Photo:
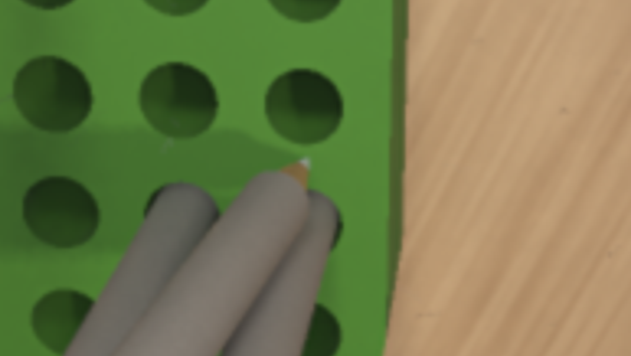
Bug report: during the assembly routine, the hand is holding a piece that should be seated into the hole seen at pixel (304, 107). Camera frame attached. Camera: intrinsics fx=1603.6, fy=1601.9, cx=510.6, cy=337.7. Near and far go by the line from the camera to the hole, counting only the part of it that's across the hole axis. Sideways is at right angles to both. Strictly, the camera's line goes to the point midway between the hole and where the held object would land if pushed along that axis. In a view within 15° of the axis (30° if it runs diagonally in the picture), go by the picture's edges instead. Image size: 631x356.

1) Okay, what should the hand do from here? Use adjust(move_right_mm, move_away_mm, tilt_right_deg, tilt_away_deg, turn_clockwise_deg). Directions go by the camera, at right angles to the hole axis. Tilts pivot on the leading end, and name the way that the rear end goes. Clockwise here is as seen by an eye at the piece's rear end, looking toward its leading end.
adjust(-2.5, -5.9, 6, -3, 0)
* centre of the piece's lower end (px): (306, 161)
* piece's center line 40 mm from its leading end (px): (206, 298)
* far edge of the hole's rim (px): (290, 142)
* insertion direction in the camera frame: [0.00, -0.42, 0.91]
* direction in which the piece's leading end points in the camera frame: [0.12, -0.42, 0.90]
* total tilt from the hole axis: 6.7°
